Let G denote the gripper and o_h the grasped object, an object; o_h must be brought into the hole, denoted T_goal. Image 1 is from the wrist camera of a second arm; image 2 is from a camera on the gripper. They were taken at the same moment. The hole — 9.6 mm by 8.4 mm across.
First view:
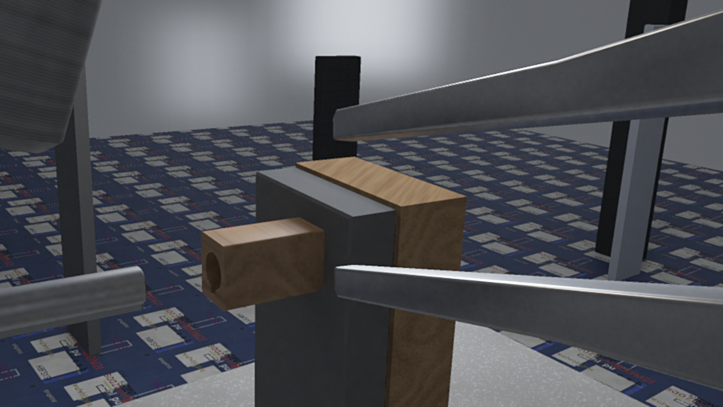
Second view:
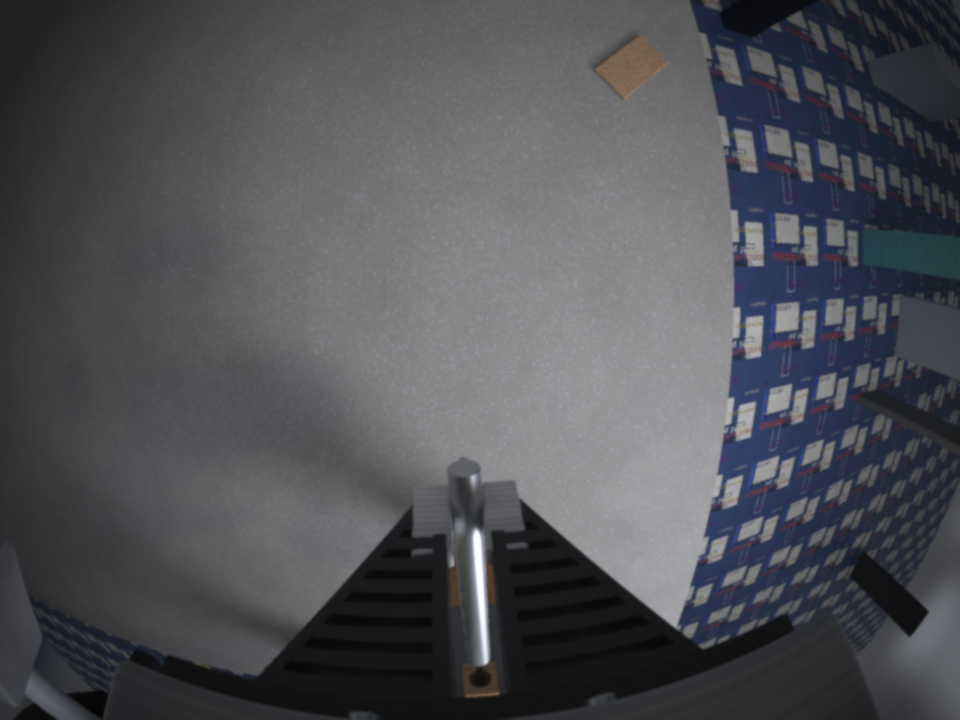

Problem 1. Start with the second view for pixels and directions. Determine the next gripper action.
It's lined up and straight, so guide it straight in.
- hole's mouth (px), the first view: (212, 270)
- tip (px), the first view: (141, 284)
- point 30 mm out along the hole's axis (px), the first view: (67, 297)
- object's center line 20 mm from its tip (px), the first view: (36, 303)
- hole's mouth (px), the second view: (480, 678)
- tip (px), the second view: (478, 657)
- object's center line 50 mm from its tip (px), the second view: (470, 561)
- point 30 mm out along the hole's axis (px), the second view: (476, 636)
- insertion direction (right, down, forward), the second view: [0.04, 0.96, 0.26]
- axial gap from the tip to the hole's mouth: 15.7 mm
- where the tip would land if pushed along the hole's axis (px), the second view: (480, 677)
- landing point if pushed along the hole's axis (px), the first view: (212, 271)

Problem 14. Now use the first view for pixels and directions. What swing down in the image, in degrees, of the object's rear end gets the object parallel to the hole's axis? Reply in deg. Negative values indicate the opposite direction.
0
